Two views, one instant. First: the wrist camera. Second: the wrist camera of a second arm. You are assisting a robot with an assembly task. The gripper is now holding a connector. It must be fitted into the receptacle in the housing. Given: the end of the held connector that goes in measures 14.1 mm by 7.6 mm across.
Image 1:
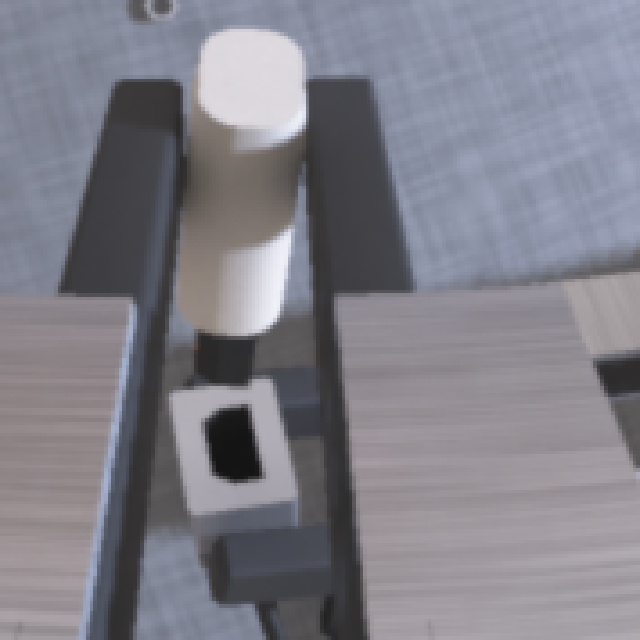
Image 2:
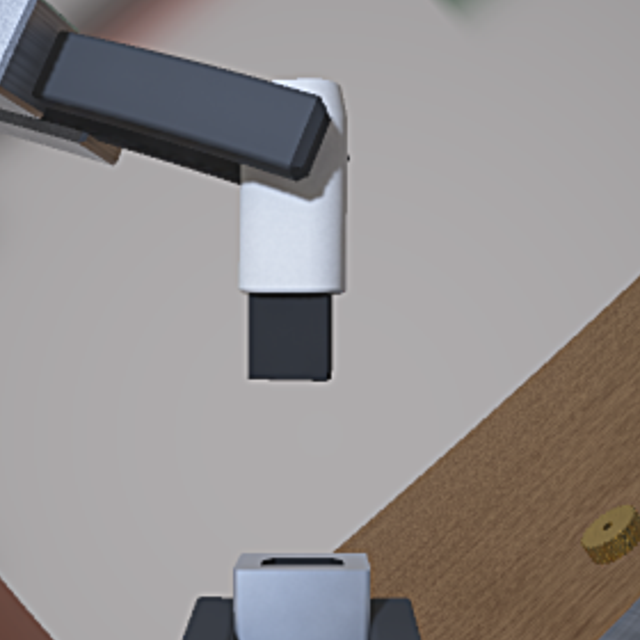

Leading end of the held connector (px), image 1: (222, 346)
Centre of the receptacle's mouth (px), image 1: (231, 444)
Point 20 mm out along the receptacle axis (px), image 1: (224, 381)
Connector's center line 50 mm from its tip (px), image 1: (250, 92)
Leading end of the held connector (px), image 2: (291, 378)
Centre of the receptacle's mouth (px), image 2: (302, 561)
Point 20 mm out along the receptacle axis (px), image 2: (302, 450)
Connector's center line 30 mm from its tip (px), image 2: (293, 210)
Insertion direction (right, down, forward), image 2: [0.00, 1.00, 0.03]
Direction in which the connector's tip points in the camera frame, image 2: [-0.01, 0.99, 0.15]
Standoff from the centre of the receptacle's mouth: 32.6 mm
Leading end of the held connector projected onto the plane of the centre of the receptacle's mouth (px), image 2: (292, 561)
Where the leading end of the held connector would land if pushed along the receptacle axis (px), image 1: (234, 454)
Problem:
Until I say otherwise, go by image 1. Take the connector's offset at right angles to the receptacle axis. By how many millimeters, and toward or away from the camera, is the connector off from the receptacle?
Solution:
1.9 mm toward the camera.
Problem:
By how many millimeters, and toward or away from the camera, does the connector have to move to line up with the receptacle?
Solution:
1.9 mm away from the camera.
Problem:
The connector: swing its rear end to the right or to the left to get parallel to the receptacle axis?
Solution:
Left
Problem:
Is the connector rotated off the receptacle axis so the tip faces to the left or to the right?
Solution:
Left
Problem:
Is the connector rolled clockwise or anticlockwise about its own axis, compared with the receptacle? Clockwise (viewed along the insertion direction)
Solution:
Clockwise
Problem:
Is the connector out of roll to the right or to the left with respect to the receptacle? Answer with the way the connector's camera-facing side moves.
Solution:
Left
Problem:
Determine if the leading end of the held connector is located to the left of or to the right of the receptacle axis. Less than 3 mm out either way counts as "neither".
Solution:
neither
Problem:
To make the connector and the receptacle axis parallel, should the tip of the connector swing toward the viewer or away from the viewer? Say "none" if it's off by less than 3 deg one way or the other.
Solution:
none
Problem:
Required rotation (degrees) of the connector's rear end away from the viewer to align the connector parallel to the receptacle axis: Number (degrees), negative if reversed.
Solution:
-1.2
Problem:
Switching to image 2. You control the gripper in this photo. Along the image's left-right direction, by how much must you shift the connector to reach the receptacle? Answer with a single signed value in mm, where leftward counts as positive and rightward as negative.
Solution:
-1.9 mm
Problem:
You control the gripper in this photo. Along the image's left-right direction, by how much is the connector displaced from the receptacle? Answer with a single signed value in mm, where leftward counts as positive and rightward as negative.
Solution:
+1.9 mm
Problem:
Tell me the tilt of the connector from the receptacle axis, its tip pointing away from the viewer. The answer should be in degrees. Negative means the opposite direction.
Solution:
6.9
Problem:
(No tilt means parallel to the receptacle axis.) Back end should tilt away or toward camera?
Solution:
away
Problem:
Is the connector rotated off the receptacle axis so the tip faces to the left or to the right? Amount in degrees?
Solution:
Left, 0.5 deg
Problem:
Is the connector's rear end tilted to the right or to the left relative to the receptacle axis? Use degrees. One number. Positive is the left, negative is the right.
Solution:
-0.5
